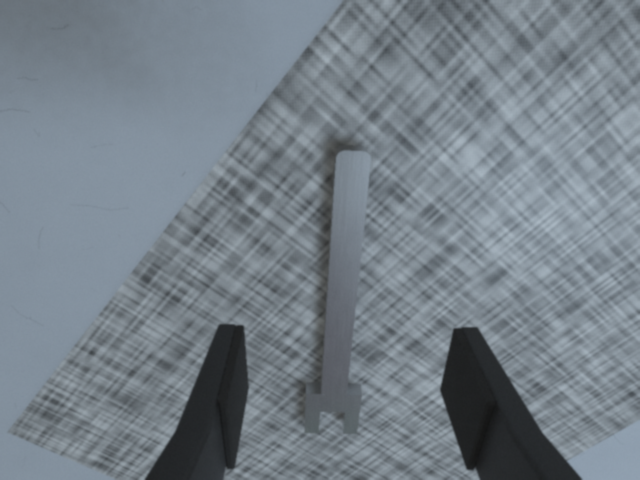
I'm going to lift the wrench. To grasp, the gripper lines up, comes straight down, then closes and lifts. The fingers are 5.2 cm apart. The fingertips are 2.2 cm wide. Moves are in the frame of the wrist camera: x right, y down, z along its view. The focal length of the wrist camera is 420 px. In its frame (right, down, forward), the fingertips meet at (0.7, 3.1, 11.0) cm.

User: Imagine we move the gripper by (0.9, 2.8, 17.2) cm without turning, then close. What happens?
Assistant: It's held firmly, and lifts cleanly.

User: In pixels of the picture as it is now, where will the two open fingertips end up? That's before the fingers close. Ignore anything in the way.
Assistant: (305, 327) and (382, 328)

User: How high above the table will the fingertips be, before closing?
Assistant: 0.7 cm

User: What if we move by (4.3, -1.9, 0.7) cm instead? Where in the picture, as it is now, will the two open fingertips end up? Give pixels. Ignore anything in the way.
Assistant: (408, 280) and (593, 282)

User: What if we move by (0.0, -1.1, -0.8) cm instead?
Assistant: (240, 321) and (455, 324)

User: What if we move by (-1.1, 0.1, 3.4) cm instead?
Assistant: (232, 331) and (383, 333)

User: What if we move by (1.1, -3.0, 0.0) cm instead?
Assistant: (289, 242) and (488, 245)

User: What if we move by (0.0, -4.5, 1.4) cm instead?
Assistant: (255, 188) and (431, 192)

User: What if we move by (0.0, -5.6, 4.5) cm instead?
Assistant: (268, 170) and (409, 173)

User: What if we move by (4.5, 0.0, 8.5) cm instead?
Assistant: (376, 306) and (488, 307)
